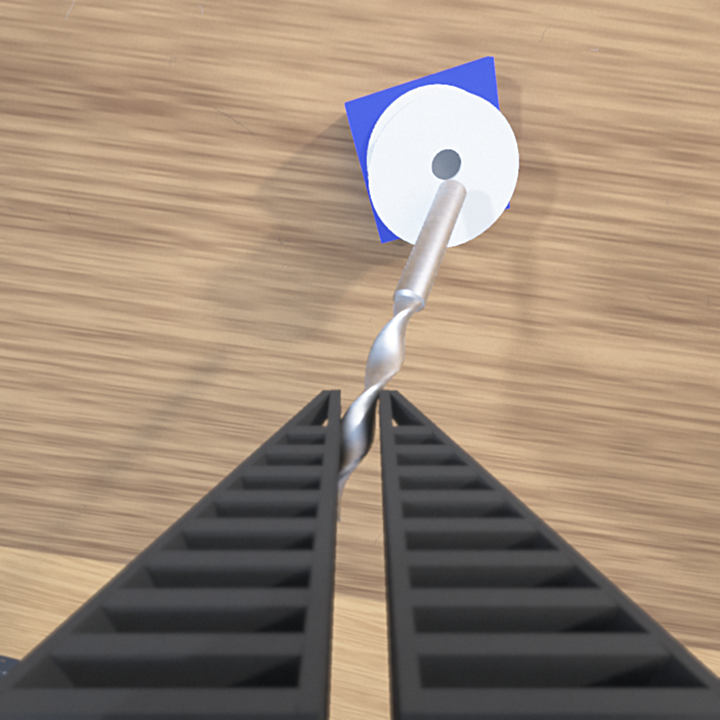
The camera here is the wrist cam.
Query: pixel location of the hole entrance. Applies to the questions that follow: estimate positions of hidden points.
x=446, y=165

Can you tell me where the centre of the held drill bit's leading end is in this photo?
x=453, y=189

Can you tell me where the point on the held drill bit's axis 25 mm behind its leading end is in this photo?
x=427, y=253

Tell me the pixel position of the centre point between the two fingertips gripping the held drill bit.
x=359, y=400

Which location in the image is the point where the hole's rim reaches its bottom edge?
x=445, y=181

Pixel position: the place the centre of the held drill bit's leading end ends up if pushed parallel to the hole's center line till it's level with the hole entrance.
x=445, y=179

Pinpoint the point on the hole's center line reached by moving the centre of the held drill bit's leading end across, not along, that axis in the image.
x=454, y=175

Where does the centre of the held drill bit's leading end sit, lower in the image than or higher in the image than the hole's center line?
Lower

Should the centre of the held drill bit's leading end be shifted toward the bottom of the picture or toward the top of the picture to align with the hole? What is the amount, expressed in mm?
3.9 mm up

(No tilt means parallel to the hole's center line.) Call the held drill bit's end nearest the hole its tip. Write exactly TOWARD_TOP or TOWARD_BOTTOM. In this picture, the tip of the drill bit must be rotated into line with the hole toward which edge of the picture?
TOWARD_BOTTOM

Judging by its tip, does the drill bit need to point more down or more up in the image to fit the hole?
down

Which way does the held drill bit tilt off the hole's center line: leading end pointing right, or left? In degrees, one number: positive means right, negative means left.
+21

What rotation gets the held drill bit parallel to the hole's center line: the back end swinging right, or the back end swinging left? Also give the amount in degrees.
21° right
